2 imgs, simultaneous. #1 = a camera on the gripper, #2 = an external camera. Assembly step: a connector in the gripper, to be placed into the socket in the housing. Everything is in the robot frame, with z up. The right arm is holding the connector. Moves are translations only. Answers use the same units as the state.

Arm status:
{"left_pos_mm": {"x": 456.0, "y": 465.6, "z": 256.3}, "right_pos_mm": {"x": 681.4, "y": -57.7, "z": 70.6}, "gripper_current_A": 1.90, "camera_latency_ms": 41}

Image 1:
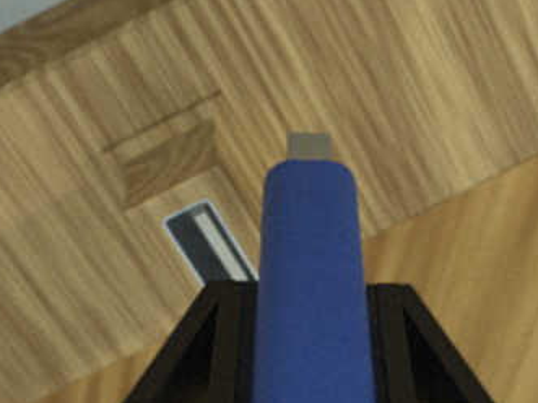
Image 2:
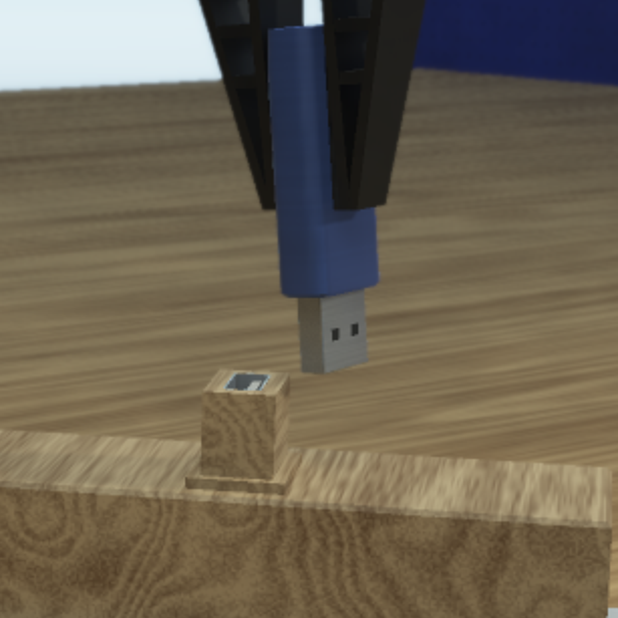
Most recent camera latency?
41 ms
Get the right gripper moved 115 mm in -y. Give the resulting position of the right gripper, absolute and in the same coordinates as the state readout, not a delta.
{"x": 681.4, "y": -172.7, "z": 70.6}
